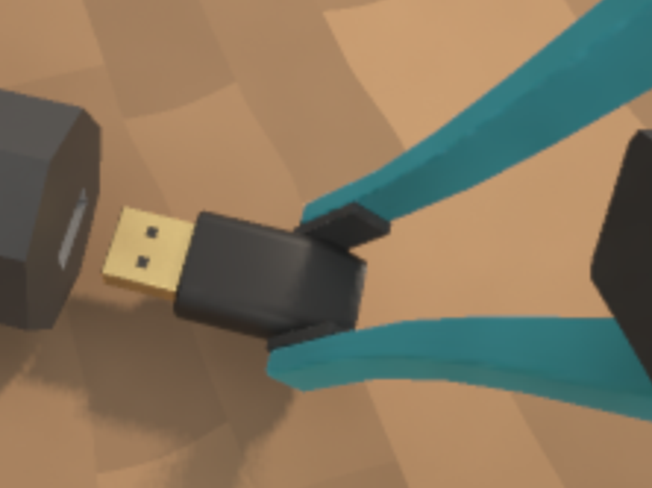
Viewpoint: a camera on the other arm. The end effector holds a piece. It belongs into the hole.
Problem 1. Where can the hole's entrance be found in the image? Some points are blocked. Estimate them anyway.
x=73, y=228
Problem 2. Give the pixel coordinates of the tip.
x=112, y=245
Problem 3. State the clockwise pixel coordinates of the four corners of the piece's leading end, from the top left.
x=122, y=205, x=124, y=218, x=102, y=284, x=100, y=272
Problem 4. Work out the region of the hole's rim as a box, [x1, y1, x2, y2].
[58, 186, 86, 270]
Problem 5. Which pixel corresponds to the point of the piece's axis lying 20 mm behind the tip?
x=236, y=274
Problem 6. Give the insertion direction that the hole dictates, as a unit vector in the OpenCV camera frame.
[-0.97, -0.23, 0.09]
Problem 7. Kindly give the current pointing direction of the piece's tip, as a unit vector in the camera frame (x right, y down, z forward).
[-0.97, -0.24, 0.08]
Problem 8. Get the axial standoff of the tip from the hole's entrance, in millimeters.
6.3
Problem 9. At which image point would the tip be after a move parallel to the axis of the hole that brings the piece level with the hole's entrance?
x=74, y=235
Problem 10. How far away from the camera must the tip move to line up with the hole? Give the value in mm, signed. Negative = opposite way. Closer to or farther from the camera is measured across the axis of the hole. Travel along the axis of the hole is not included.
-1.9
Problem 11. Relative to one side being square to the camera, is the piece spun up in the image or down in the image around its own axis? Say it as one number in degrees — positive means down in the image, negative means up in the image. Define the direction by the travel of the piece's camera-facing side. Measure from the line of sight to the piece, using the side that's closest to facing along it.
-24
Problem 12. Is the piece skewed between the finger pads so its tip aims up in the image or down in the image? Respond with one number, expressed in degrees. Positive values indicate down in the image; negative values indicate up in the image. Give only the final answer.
0
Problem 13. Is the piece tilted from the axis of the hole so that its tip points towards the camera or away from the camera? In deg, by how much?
0 deg
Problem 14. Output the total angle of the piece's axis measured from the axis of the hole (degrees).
0
